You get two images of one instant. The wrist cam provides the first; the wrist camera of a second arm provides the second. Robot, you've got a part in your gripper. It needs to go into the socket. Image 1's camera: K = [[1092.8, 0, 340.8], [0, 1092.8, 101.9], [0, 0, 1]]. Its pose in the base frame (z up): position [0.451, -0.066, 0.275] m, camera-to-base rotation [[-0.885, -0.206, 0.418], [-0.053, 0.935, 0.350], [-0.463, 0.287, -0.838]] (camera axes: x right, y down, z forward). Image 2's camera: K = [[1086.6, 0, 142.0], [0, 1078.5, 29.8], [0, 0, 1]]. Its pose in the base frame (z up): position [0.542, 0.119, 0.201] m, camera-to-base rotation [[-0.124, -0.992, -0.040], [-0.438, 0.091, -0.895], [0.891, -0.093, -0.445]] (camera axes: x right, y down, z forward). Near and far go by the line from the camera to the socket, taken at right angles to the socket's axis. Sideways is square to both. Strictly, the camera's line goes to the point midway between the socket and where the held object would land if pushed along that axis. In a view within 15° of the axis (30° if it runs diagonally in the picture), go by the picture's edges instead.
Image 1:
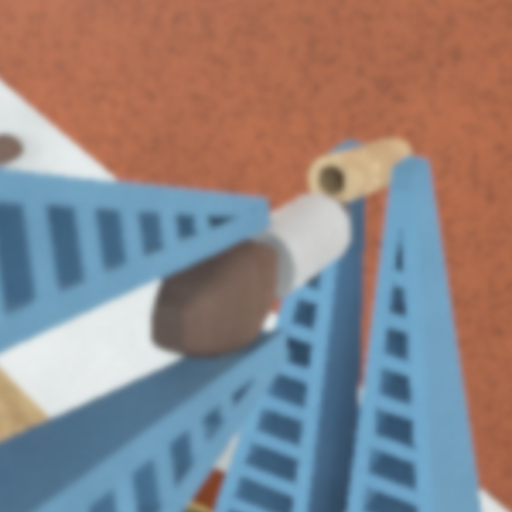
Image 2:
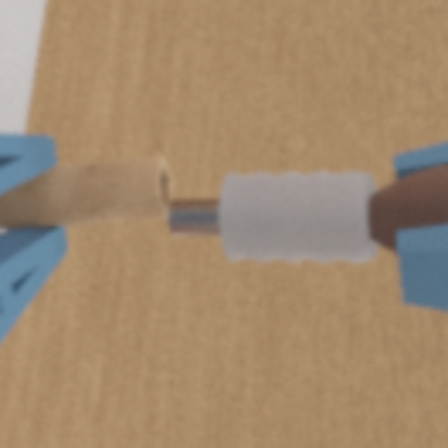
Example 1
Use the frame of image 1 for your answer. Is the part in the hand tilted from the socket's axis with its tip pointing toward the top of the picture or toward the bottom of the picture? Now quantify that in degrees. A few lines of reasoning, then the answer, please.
Tip at [338, 213]
30 mm back along its center line: [235, 283]
If it were straight, that would be at [229, 257]
The difference has a component of 26.5 px toward the bottom of the picture
At about 8.2 px/mm, that's 26.5 / 8.2 = 3.2 mm
Its rear end leans asin(3.2 / 30) = 6° that way, so its tip points toward the top of the picture
Final answer: Up, 6°
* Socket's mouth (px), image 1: [331, 180]
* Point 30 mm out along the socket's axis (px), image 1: [222, 217]
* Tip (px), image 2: [173, 216]
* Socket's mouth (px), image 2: [165, 187]
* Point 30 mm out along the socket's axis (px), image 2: [419, 168]
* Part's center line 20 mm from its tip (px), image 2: [343, 216]
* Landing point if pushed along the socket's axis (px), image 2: [160, 217]
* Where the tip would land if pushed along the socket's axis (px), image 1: [343, 211]
